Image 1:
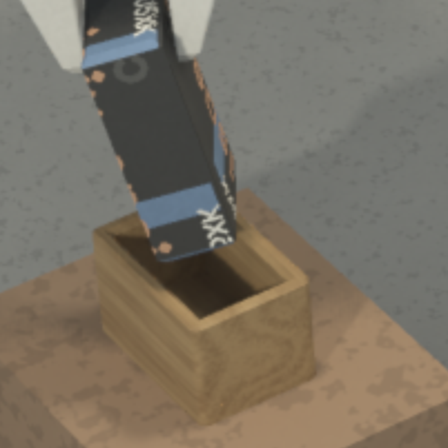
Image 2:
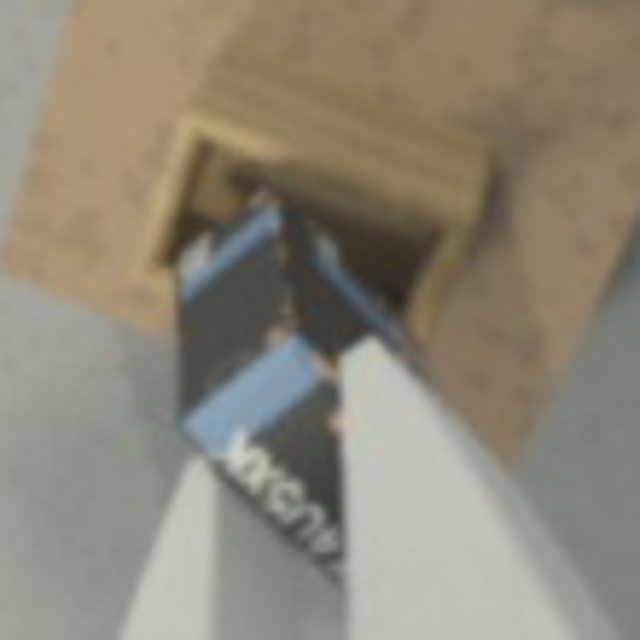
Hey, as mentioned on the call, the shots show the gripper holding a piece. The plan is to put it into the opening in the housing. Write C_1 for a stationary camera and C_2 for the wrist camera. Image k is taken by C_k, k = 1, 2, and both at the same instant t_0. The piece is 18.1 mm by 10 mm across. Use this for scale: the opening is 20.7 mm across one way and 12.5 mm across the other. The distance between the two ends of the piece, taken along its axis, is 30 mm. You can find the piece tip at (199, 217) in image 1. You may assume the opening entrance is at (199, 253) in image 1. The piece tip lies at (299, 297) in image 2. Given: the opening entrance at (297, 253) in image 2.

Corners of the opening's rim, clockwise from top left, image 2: (200, 140), (444, 236), (390, 362), (155, 270)
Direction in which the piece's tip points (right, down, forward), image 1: [0.26, 0.82, 0.51]
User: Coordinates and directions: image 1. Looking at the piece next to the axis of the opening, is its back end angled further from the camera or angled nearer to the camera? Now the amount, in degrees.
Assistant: 6 degrees further
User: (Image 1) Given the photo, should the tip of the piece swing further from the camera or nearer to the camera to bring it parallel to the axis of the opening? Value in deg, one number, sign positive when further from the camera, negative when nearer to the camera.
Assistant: 6
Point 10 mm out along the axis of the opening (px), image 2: (273, 312)
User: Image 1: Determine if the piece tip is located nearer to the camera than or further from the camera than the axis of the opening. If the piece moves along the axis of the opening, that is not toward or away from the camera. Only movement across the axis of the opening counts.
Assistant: Further
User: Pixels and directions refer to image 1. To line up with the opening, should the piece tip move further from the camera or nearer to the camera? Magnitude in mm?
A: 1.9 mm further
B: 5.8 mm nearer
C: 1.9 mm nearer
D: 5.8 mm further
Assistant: C
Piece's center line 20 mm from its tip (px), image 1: (148, 84)
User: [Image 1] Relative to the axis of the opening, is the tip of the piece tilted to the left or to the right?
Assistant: Right
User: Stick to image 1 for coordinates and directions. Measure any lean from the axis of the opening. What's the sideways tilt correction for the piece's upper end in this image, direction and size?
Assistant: Right, 13°
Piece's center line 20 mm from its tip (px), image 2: (316, 409)
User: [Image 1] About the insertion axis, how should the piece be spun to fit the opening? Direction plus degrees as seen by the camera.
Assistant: CCW 30°
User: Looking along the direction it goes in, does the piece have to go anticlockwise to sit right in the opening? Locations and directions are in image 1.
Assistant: Yes
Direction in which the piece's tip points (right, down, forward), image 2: [-0.06, -0.44, 0.90]
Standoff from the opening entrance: 4.3 mm
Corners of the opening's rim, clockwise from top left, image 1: (112, 231), (199, 194), (287, 276), (199, 315)
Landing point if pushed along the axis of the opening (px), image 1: (201, 244)
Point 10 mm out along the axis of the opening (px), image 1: (193, 189)
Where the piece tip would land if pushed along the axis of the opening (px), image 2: (309, 273)
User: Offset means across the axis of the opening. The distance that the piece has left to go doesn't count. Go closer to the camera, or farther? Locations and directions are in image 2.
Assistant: Closer.
